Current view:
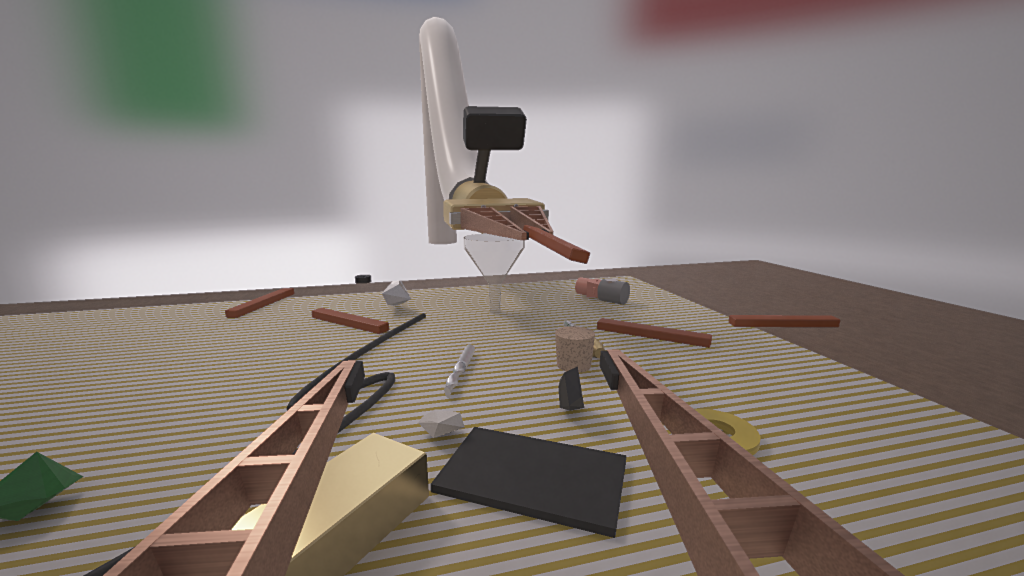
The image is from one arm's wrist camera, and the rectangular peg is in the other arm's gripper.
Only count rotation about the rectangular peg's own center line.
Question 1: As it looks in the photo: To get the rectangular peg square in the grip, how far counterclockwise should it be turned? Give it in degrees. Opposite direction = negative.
15
